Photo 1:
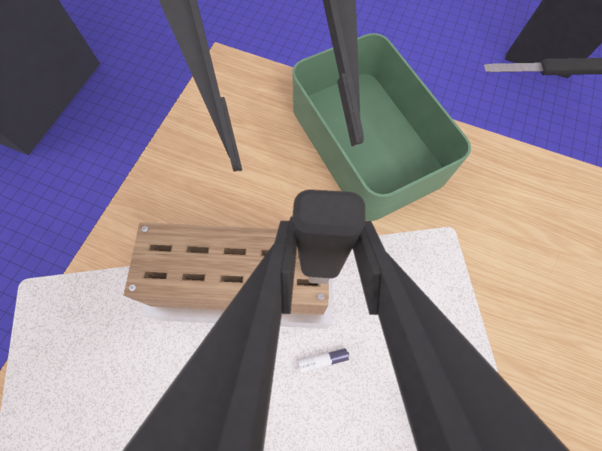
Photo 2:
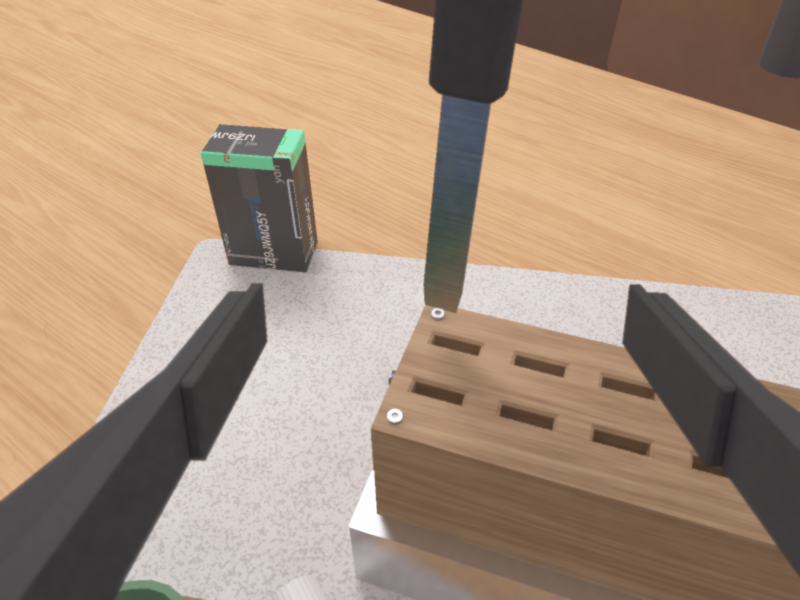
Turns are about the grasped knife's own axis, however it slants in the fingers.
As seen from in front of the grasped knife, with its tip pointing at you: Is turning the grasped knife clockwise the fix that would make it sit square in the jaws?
yes

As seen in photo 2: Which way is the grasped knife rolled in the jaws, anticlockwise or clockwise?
clockwise

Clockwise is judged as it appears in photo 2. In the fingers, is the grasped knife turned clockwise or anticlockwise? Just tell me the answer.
clockwise

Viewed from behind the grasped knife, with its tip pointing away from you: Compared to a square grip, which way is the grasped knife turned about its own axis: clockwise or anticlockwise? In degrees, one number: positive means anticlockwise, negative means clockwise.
-4
